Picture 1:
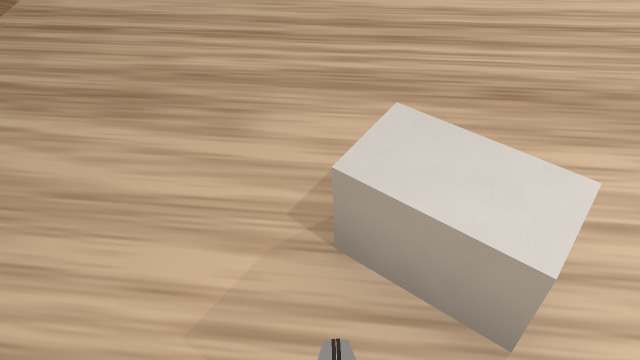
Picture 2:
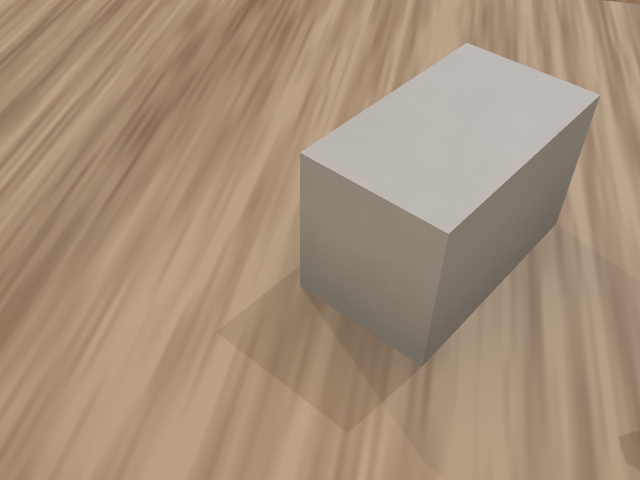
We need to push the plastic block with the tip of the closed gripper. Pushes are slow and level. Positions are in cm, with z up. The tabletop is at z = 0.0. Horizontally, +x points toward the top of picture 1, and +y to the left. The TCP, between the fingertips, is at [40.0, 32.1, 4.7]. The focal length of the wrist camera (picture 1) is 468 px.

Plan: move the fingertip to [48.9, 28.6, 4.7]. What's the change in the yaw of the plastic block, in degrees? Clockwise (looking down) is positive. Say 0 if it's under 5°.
42
